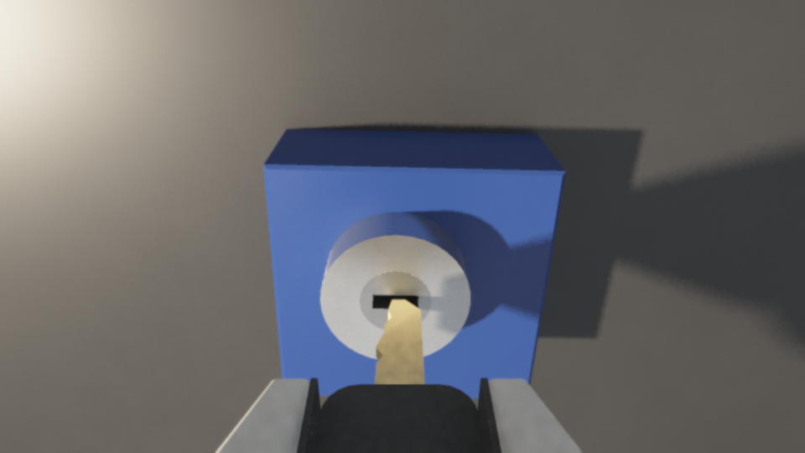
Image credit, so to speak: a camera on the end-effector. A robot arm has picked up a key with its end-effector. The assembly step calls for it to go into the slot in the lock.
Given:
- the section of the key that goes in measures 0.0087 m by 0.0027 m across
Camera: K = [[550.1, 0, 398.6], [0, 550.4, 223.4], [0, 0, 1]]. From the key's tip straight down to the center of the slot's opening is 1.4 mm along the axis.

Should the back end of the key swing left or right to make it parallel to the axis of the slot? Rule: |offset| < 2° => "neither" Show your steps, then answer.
Tip at (398, 305)
30 mm back along its center line: (399, 433)
If it were straight, that would be at (398, 416)
The difference has a component of 0.5 px right
At about 6.39 px/mm, that's 0.5 / 6.39 = 0.1 mm
Its back end leans asin(0.1 / 30) = 0° that way
So: neither
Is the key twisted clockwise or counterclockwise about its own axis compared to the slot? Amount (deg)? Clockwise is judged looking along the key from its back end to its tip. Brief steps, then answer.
Across its tip, its midline runs from (392, 305) to (405, 305)
Matched to the slot, that would run from (392, 304) to (405, 305)
So it's rolled about 1° counterclockwise
So: Counterclockwise, 1°
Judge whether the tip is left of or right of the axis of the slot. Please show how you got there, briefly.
Tip at (398, 305), slot at (395, 302)
Gap along the axis ≈ 1.4 mm
Pushed straight in, it lands at (398, 301)
Its miss has a component of 3.2 px right
Scale that way ≈ 4.86 px/mm
Offset = 3.2 / 4.86 = 0.7 mm
So: Right
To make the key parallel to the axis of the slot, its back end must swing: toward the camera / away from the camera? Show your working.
If it were straight, the key would be seen about 34° from end-on
It's seen about 42° from end-on
Its back end leans 42 - 34 = 8° away from the camera, so its tip points toward the camera
So: Toward
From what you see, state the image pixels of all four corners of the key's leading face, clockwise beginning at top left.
(392, 299), (405, 299), (405, 310), (392, 310)
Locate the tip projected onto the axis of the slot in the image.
(395, 305)
